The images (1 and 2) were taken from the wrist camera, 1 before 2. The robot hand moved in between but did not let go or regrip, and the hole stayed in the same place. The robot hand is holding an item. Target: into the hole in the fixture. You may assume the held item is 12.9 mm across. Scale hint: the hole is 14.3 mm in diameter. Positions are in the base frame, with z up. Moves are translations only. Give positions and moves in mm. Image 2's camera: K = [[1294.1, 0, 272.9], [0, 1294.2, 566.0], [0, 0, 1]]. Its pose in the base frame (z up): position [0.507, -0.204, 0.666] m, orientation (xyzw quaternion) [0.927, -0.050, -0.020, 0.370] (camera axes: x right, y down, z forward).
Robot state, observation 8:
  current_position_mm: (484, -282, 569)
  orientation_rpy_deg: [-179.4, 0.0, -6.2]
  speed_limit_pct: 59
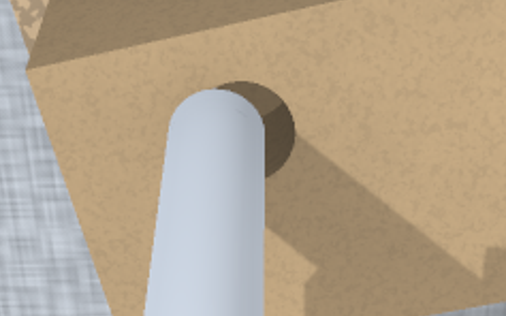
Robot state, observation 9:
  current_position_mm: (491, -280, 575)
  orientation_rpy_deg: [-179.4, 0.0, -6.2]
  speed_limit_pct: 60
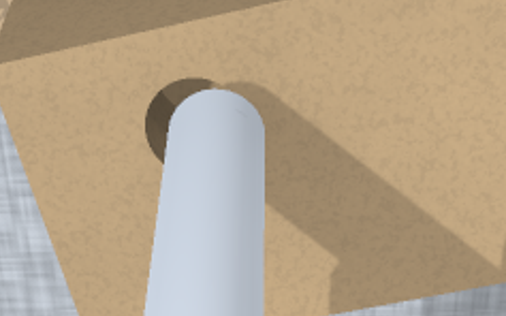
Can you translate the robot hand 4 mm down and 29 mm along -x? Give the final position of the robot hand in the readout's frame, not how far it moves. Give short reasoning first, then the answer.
Now at (491, -280, 575)
Move by (-29, 0, -4)
x: 491 - 29 = 462
y: -280 + 0 = -280
z: 575 - 4 = 571
Final answer: (462, -280, 571)

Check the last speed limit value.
60%
